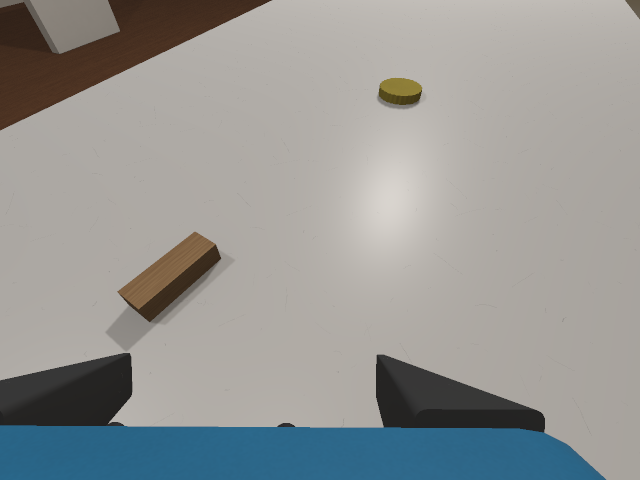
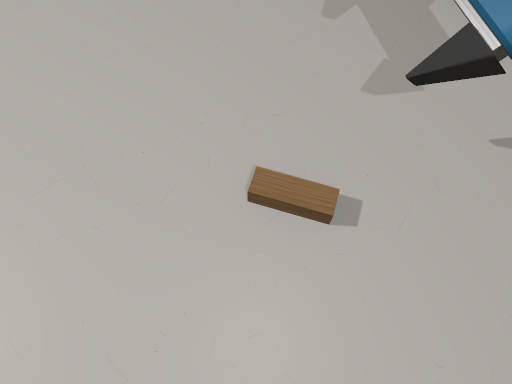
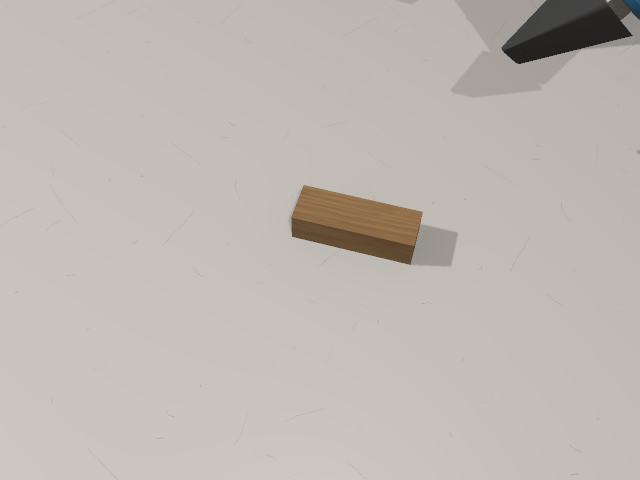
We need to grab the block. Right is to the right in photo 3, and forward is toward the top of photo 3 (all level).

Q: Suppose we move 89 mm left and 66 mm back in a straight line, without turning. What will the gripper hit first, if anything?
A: Nothing
